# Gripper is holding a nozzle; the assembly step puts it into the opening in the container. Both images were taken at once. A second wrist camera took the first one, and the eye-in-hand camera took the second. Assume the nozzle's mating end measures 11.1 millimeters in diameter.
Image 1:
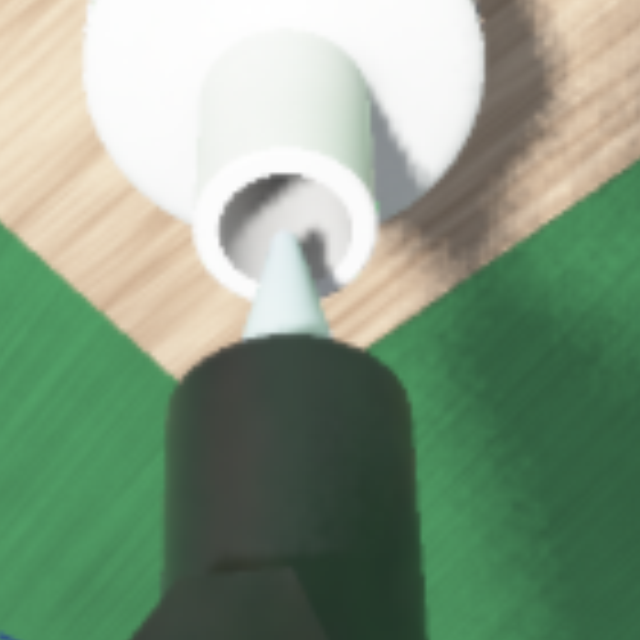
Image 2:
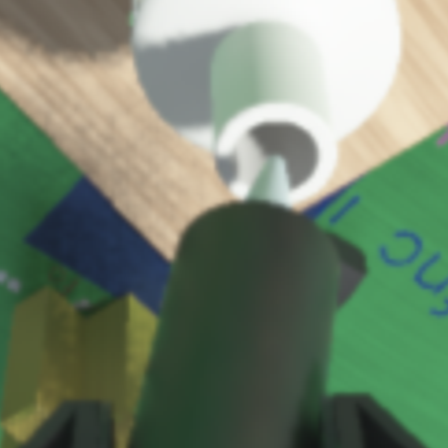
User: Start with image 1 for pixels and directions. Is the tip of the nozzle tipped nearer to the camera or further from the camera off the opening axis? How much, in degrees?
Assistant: Nearer, 8.4°
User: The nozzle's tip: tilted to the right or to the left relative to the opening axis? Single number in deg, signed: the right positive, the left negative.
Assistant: -0.5
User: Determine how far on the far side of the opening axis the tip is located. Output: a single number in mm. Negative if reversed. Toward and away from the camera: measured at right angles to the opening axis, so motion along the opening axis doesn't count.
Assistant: 0.1
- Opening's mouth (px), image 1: (285, 231)
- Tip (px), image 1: (285, 240)
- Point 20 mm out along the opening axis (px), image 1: (286, 368)
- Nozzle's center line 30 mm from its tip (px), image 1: (290, 499)
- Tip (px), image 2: (275, 162)
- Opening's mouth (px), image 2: (275, 157)
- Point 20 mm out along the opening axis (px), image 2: (283, 252)
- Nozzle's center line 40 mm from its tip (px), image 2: (238, 369)
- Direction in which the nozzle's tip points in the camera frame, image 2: [0.12, -0.63, 0.76]
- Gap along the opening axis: 1.3 mm
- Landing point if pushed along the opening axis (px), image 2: (274, 157)
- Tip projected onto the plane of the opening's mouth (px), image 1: (285, 232)
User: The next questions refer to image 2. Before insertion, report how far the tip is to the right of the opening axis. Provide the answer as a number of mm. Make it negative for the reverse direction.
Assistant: -0.1
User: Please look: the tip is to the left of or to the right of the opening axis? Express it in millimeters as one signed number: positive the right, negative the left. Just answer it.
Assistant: -0.1
